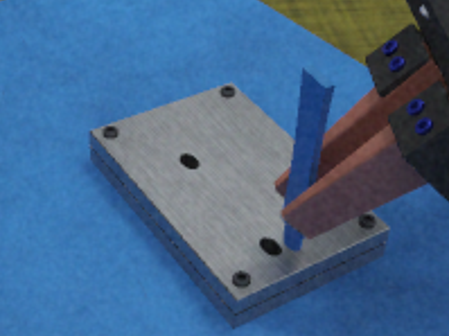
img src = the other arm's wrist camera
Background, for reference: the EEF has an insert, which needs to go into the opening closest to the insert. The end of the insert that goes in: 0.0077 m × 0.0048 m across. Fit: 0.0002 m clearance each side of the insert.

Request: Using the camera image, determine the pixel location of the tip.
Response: (292, 243)
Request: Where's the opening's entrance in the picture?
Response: (270, 246)
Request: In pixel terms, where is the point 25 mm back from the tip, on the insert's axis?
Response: (301, 182)
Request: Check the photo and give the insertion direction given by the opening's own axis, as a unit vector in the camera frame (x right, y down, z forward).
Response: [-0.07, 0.73, 0.68]
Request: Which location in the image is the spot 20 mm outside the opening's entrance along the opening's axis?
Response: (276, 199)
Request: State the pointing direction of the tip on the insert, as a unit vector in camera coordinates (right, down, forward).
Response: [-0.07, 0.73, 0.68]
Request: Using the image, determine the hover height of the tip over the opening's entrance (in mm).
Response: 3.0 mm
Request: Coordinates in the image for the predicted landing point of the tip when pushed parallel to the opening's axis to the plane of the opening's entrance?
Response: (291, 250)
